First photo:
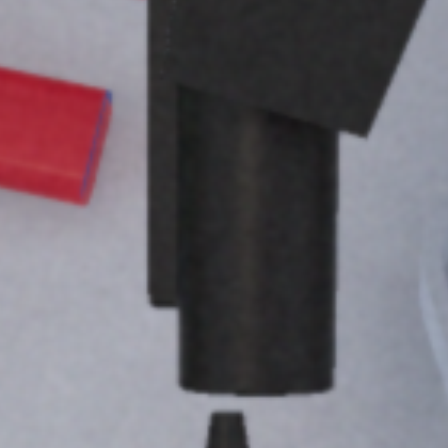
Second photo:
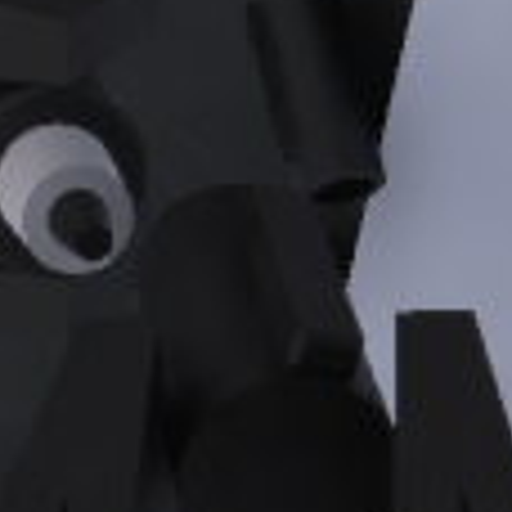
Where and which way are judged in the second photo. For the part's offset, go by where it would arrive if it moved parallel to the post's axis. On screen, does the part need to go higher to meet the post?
Yes
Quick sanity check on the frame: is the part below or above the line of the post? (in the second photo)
Below
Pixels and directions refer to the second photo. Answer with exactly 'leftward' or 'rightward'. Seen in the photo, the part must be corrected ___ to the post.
leftward
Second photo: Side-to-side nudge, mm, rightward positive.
-9 mm
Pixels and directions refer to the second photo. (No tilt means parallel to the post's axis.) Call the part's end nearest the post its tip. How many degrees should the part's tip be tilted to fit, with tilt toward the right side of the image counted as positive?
-8°
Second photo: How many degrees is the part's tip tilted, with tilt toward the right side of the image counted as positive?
8°
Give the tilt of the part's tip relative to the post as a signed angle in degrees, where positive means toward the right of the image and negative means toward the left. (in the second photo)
+8°
